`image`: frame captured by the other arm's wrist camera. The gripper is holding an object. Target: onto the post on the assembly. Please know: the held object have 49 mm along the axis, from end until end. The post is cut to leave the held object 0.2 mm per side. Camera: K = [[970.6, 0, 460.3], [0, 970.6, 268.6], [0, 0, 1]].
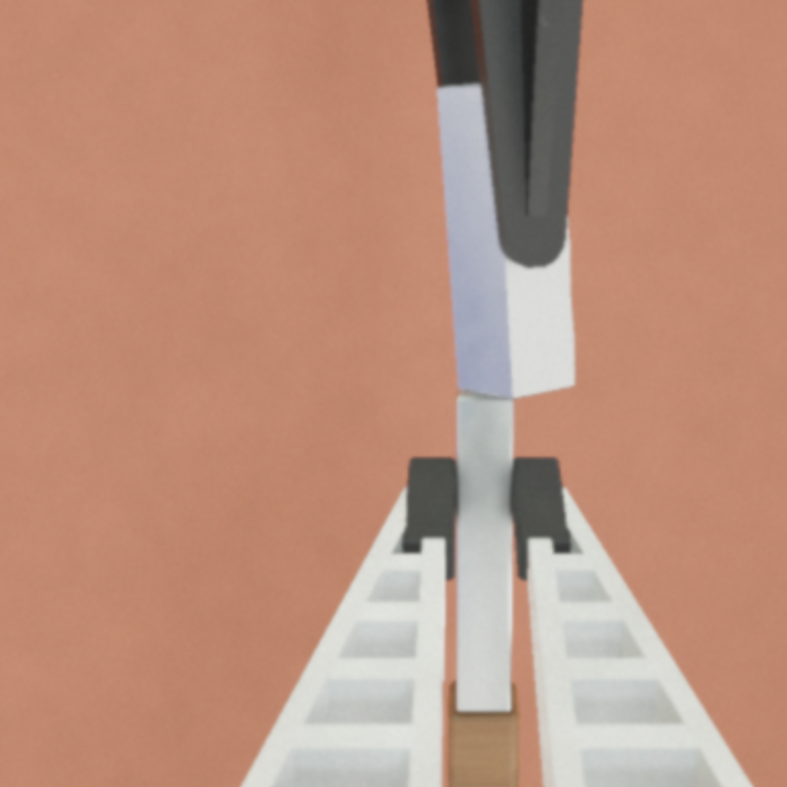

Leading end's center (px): [518, 377]
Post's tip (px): [484, 389]
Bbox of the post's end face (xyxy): [459, 382, 510, 396]
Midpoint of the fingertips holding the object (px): [507, 256]
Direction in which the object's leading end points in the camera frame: [0.07, 0.98, 0.21]
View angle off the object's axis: 72°
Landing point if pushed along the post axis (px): [517, 388]
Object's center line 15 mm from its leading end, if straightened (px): [518, 290]
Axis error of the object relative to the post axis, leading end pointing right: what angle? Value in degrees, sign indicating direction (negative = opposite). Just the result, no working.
4
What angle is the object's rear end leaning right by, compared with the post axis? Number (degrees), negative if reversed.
-4
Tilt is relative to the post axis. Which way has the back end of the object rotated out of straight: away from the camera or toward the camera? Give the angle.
Toward the camera, 3°
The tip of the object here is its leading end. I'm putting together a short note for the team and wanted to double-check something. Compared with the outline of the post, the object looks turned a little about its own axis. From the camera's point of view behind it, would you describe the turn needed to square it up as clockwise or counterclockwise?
Clockwise
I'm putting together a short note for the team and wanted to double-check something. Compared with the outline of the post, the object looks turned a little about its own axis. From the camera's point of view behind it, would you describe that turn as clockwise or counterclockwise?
Counterclockwise
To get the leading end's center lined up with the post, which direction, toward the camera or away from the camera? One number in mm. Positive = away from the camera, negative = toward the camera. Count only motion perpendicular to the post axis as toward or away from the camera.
-1
